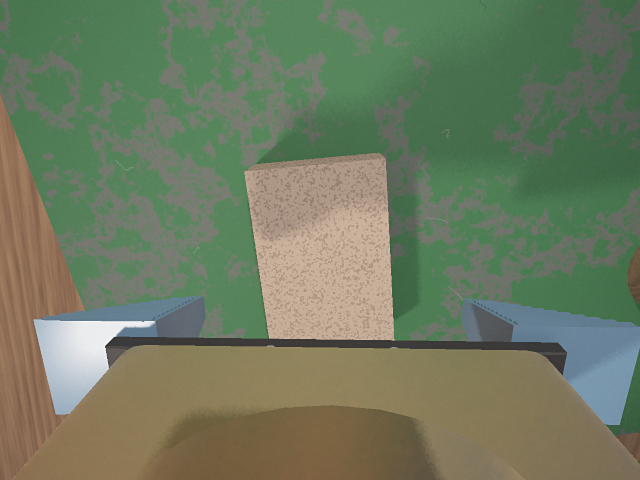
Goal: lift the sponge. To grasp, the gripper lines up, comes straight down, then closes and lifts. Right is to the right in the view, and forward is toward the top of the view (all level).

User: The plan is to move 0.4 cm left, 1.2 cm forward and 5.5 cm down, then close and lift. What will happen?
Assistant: It's held firmly, and lifts cleanly.

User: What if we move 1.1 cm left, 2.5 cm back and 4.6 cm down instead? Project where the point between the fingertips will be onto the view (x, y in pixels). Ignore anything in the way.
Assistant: (310, 312)

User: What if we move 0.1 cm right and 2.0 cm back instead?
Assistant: (334, 351)

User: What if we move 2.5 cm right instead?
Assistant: (396, 308)

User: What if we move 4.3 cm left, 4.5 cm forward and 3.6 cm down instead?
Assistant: (236, 178)
